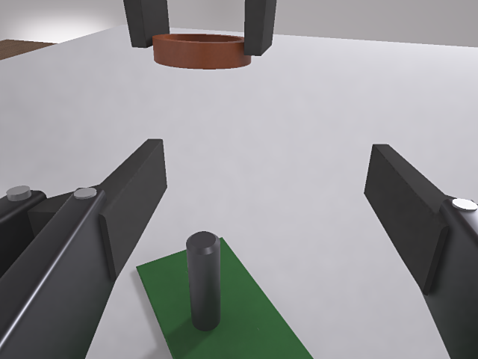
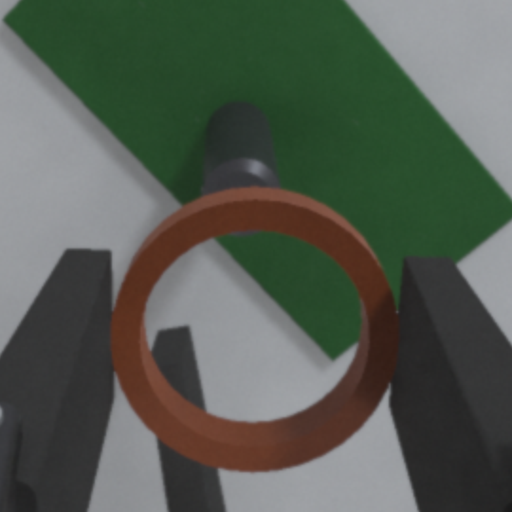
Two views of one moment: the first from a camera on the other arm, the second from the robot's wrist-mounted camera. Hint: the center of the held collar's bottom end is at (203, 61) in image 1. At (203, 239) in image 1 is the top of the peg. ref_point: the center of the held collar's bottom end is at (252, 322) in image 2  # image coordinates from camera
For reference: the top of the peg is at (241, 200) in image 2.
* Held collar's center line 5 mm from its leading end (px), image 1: (203, 45)
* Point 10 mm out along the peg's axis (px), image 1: (202, 221)
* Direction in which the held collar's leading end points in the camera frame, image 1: [-0.04, 0.89, 0.45]
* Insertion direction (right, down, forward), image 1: [-0.02, 0.85, 0.53]
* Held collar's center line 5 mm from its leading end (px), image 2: (253, 335)
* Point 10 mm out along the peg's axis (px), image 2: (242, 217)
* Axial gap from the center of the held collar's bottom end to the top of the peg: 73.3 mm
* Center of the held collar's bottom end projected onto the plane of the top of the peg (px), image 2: (242, 163)
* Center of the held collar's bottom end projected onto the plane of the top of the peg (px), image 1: (208, 229)
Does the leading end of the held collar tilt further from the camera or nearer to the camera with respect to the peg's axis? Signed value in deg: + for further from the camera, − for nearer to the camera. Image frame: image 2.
5
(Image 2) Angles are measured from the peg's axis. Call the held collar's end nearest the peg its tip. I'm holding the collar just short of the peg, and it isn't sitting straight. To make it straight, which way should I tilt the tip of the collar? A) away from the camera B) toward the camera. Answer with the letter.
B
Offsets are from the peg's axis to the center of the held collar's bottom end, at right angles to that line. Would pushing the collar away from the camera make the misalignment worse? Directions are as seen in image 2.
No
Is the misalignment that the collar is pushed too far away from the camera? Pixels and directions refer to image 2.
No
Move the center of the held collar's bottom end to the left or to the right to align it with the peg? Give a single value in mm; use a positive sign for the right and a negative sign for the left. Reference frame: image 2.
-0.5
